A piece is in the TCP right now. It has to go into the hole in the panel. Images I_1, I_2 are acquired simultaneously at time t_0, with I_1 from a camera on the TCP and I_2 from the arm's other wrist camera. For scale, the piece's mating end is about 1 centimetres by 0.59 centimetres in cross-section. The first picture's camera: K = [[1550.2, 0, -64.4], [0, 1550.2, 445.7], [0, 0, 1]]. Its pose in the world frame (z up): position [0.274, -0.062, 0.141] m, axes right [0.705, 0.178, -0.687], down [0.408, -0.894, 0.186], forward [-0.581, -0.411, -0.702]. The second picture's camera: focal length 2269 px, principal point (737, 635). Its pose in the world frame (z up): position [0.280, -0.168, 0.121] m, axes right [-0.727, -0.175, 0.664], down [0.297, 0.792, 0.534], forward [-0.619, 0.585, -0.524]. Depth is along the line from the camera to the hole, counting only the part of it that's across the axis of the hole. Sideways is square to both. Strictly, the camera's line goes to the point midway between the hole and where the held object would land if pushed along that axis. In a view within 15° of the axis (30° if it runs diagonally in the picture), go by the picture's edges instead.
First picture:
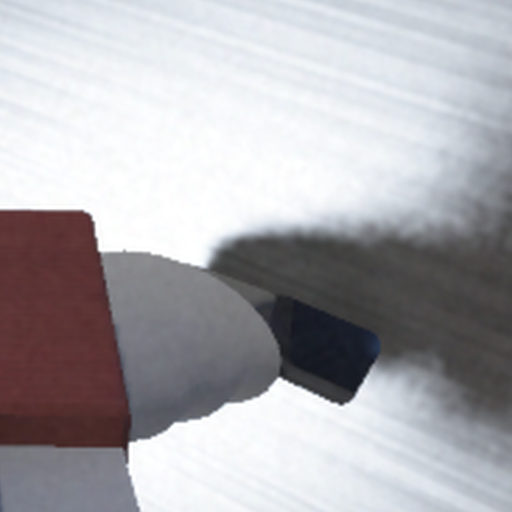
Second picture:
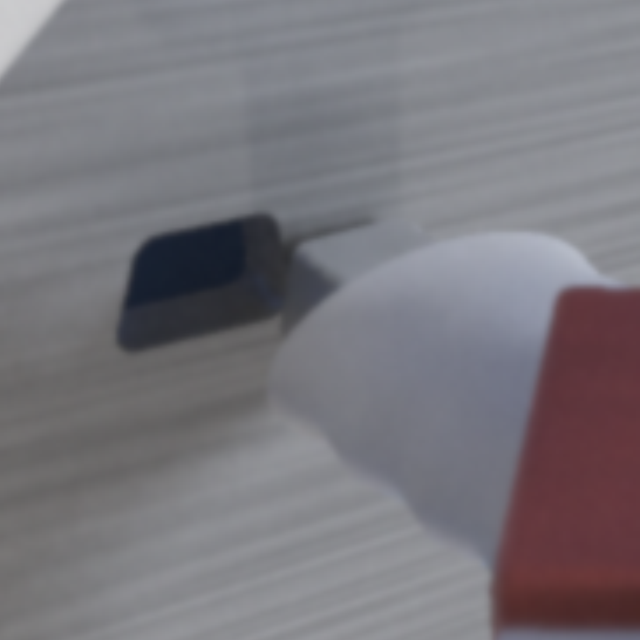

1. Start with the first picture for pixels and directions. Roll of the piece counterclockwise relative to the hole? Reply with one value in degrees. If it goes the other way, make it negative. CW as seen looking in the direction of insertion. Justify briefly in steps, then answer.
Across its tip, its midline runs from (219, 338) to (231, 278)
Matched to the hole, that would run from (218, 337) to (233, 278)
So it's rolled about 3° counterclockwise
Answer: 3
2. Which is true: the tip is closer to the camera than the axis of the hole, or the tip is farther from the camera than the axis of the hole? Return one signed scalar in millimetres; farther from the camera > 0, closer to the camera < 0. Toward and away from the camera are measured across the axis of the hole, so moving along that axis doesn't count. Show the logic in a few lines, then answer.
The first picture: tip at (225, 308), hole at (315, 351)
The second picture: tip at (348, 274), hole at (206, 280)
Let g be the gap along the axis, d the offset away from the first picture's camera, and s the offset downward in the first picture
s ≈ -5.5 mm
In the first picture it looks 6.4 mm out along the axis: 0.52 g + 0.85 d + 0.03 s = 6.4
In the second picture it looks -5.6 mm across the axis (down is positive): -0.98 d - 0.19 s = -5.6
Solving: g = 1.5 mm, d = 6.8 mm
Answer: 6.8
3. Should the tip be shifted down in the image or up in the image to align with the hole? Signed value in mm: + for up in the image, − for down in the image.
-5.5
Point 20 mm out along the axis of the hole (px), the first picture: (181, 388)
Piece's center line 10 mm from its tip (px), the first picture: (158, 329)
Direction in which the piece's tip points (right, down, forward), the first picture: [0.69, -0.23, 0.68]
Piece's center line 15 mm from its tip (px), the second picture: (506, 384)
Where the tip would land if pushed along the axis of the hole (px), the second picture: (335, 263)
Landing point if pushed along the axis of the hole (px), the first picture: (234, 306)
